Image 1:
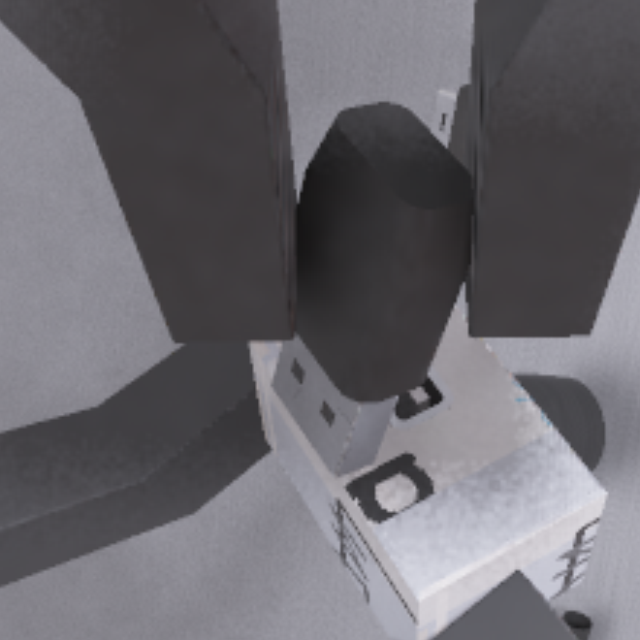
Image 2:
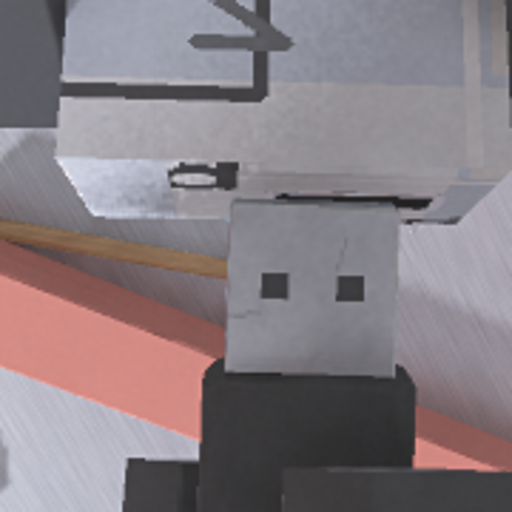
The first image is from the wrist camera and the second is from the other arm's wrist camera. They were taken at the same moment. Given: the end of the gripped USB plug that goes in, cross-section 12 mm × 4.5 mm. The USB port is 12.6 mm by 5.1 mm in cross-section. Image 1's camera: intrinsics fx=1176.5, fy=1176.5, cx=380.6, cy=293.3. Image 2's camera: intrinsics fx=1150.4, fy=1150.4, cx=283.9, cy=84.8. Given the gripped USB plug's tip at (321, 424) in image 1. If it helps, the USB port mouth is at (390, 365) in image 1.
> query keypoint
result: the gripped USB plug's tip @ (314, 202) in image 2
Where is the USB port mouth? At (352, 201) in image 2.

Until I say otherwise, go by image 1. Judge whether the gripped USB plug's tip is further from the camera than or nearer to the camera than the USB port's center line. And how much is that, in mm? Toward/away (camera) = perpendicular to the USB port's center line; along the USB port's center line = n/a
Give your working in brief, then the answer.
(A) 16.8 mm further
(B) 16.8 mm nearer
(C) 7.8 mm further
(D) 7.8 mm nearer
Image 1: tip at (321, 424), USB port at (390, 365)
Image 2: tip at (314, 202), USB port at (352, 201)
Let g be the gap along the axis, d the offset away from image 1's camera, and s the offset to the right in image 1
s ≈ -6.9 mm
In image 1 it looks -5.5 mm out along the axis: 0.57 g + 0.82 d + 0.04 s = -5.5
In image 2 it looks 0.1 mm out along the axis: 0.98 g + 0.11 d + 0.16 s = 0.1
Solving: g = 2.1 mm, d = -7.8 mm
So: D

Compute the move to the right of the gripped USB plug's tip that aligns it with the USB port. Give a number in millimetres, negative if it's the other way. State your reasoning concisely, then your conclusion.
Tip at (321, 424), USB port at (390, 365)
Gap along the axis ≈ 2.1 mm
Pushed straight in, it lands at (322, 436)
Its miss has a component of 71.1 px to the left
Scale that way ≈ 10.28 px/mm
Offset = 71.1 / 10.28 = 6.9 mm
So: 6.9

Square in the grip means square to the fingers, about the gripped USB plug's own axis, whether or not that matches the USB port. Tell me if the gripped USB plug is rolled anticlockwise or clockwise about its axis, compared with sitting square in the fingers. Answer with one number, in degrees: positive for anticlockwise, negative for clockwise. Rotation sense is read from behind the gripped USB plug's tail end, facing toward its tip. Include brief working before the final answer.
Across its tip, its midline runs from (300, 432) to (341, 417)
Square in the fingers, that would run from (297, 421) to (344, 428)
So it's rolled about 33° anticlockwise
So: 33

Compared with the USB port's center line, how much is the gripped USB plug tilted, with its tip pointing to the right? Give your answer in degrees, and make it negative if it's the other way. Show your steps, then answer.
Tip at (321, 424)
30 mm back along its center line: (398, 179)
If it were straight, that would be at (300, 209)
The difference has a component of 99.2 px to the right
At about 13.31 px/mm, that's 99.2 / 13.31 = 7.5 mm
Its tail end leans asin(7.5 / 30) = 14° that way, so its tip points to the left
So: -14

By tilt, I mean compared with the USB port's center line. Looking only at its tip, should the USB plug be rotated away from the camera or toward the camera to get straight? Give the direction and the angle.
Away from the camera, 7°

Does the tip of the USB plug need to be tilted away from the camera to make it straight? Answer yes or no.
yes
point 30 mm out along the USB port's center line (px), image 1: (388, 150)
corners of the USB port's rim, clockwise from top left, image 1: (336, 332), (379, 311), (446, 399), (401, 423)
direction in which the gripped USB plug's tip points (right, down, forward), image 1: [-0.23, 0.70, 0.67]
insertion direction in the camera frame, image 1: [0.01, 0.62, 0.79]
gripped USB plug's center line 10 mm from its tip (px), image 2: (309, 342)
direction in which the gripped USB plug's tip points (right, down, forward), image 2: [0.03, -1.00, 0.02]
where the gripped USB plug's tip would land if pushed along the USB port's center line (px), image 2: (314, 173)
